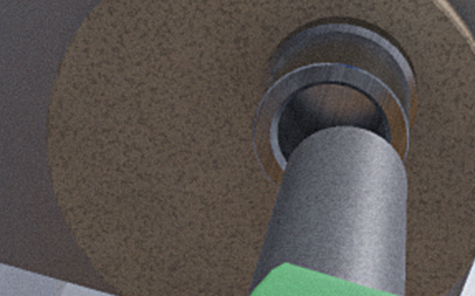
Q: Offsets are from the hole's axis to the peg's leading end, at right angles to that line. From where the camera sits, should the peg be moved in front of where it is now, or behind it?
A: behind
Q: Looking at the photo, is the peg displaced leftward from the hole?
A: No
